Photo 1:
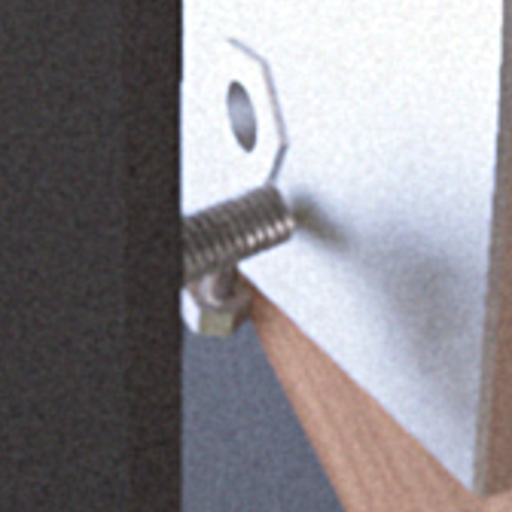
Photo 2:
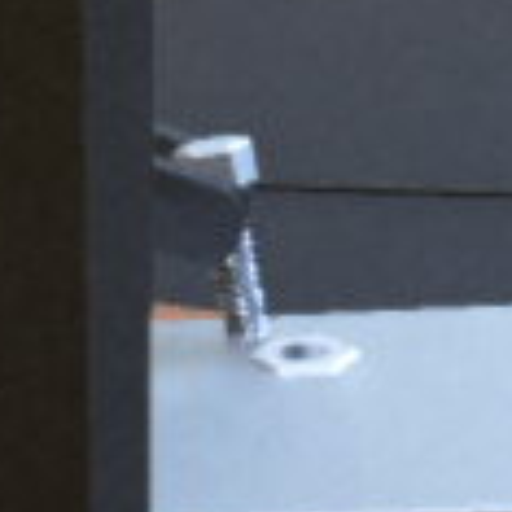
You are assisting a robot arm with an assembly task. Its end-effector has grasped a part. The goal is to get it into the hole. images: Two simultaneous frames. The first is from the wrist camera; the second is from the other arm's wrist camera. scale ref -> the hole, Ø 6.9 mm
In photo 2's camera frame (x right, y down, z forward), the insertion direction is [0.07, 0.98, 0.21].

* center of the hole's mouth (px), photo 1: (241, 116)
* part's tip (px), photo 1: (276, 211)
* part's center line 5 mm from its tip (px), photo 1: (226, 231)
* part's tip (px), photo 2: (246, 334)
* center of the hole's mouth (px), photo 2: (303, 351)
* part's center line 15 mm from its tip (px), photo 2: (226, 228)
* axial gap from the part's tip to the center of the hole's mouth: 0.6 mm
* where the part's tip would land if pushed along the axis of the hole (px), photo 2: (247, 338)
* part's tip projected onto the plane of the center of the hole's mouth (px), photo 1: (282, 209)
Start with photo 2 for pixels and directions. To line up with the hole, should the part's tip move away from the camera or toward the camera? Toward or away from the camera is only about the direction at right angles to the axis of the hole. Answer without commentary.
toward
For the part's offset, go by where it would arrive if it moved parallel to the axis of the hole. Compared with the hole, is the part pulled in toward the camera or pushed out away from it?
Pushed out
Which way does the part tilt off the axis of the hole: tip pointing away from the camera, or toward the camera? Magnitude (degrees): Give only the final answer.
4.0 deg toward
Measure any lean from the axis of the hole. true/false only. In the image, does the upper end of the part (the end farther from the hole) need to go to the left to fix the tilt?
false
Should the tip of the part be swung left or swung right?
It should be swung left.
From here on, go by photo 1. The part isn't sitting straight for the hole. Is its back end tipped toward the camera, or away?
Toward
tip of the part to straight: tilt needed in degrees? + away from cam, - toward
-4.9°
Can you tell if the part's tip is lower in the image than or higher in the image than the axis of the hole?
lower
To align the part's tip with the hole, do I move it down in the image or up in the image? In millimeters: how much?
8.6 mm up
